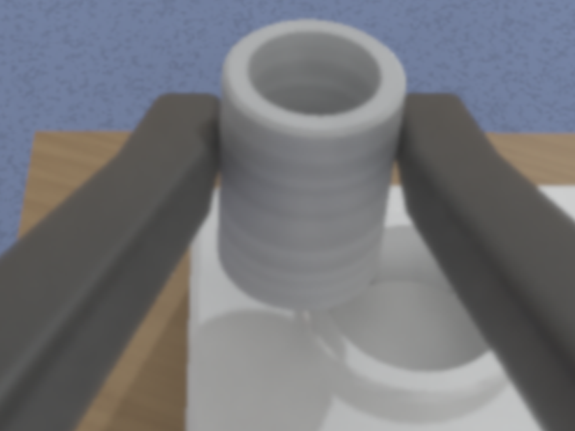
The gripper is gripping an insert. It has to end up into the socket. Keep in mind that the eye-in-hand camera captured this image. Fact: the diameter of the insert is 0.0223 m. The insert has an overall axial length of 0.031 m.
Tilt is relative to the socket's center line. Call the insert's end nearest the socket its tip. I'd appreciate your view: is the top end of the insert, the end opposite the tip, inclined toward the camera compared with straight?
No
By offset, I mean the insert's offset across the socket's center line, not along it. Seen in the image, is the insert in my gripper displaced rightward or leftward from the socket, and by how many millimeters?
Leftward, 17.0 mm
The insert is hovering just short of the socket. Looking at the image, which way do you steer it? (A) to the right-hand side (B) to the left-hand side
A
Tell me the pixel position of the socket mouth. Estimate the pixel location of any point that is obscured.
[417, 294]
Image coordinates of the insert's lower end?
[298, 247]
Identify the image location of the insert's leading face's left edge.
[218, 236]
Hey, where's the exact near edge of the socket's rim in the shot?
[411, 371]
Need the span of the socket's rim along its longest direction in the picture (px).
186 px
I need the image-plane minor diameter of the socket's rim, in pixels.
144 px
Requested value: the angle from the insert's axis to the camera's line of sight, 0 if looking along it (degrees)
43°
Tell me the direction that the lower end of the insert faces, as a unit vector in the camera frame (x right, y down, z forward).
[-0.07, 0.78, 0.62]
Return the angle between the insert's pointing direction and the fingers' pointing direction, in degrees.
68°
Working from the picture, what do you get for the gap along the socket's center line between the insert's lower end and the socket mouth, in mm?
6.9 mm
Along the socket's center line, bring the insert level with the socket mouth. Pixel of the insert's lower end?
[296, 279]
